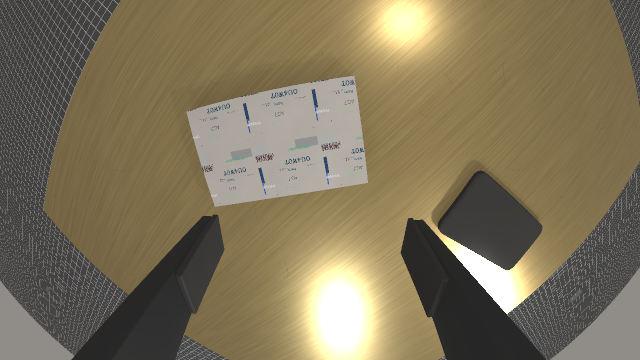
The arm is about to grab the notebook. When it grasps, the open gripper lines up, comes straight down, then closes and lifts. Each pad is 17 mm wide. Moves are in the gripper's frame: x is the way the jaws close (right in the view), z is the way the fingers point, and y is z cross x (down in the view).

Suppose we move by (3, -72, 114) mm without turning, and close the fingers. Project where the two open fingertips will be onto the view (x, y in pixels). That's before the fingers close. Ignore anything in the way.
(270, 57) and (369, 60)

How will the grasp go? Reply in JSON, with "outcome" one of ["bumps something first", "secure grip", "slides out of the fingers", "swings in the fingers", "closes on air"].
{"outcome": "closes on air"}

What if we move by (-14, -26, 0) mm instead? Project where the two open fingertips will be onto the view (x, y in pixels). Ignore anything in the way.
(178, 169) and (378, 172)

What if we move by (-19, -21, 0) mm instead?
(169, 181) and (362, 185)
